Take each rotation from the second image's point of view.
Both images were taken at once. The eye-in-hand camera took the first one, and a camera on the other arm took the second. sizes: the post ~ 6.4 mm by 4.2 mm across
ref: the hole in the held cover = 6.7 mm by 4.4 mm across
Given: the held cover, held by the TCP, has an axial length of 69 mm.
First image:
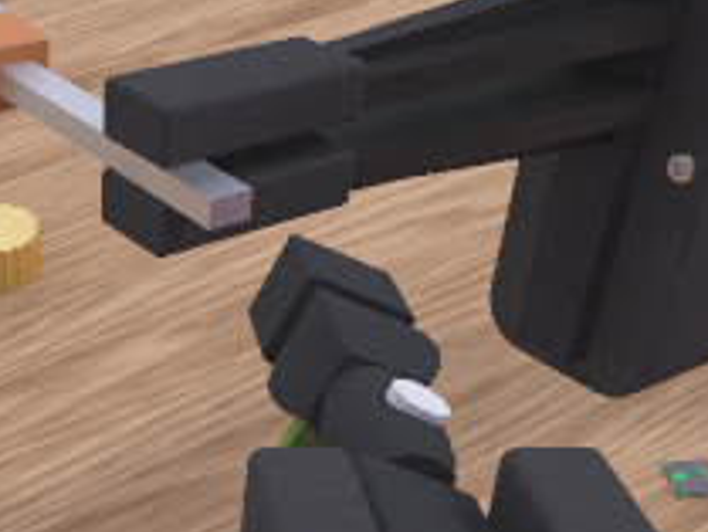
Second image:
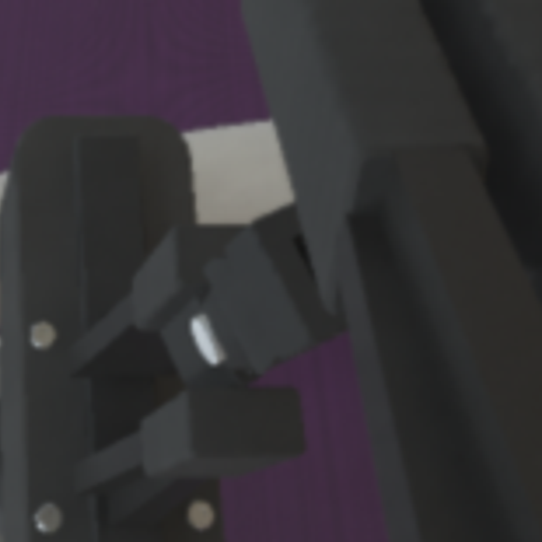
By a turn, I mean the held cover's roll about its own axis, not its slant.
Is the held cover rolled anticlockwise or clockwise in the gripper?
anticlockwise
